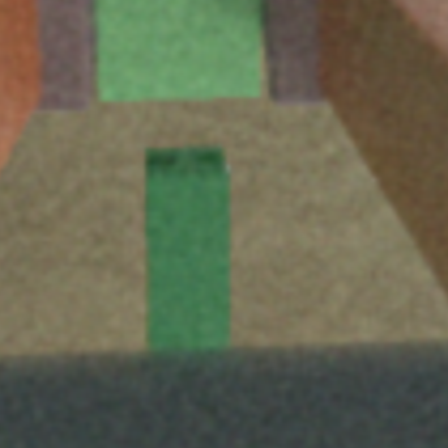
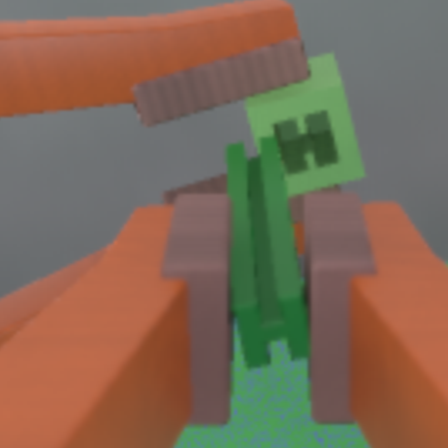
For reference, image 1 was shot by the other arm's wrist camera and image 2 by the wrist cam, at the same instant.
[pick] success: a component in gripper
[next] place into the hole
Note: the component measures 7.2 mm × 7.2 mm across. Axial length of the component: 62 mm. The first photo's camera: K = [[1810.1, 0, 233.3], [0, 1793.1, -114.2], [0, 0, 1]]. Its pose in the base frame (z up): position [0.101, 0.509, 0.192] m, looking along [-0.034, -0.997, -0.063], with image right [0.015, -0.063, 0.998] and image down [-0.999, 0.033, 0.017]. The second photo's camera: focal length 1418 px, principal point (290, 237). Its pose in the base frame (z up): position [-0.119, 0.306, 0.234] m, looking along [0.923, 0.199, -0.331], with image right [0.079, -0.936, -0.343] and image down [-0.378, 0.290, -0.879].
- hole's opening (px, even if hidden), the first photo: (180, 78)
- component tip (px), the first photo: (186, 158)
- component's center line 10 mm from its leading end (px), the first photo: (186, 263)
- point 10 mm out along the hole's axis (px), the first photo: (182, 180)
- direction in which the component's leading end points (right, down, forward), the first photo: [0.00, -0.98, -0.18]
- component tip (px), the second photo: (255, 163)
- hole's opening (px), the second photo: (306, 143)
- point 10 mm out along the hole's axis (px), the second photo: (309, 161)
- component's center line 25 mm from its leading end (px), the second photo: (261, 218)
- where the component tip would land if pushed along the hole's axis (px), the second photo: (255, 153)
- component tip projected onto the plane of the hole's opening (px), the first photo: (184, 100)

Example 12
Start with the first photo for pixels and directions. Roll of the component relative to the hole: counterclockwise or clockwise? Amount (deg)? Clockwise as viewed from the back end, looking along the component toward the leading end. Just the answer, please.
3° clockwise

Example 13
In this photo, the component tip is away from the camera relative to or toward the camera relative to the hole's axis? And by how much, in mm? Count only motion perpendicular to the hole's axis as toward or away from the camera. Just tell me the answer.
7.6 mm toward

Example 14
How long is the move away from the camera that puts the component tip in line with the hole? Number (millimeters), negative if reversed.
7.6

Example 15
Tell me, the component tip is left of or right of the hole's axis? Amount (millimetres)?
0.4 mm right

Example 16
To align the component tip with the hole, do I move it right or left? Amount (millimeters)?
0.4 mm left

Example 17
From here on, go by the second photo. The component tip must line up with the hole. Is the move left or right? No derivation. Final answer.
right

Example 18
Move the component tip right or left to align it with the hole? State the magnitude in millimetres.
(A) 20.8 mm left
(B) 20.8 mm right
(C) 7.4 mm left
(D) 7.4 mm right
D
